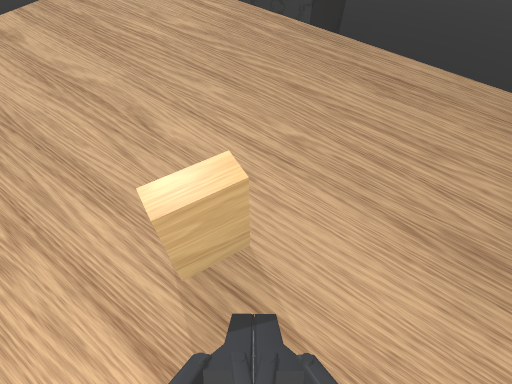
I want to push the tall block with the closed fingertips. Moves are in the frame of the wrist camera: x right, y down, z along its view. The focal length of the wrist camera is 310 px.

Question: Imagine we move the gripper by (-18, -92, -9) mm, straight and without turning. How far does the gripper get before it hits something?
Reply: About 49 mm
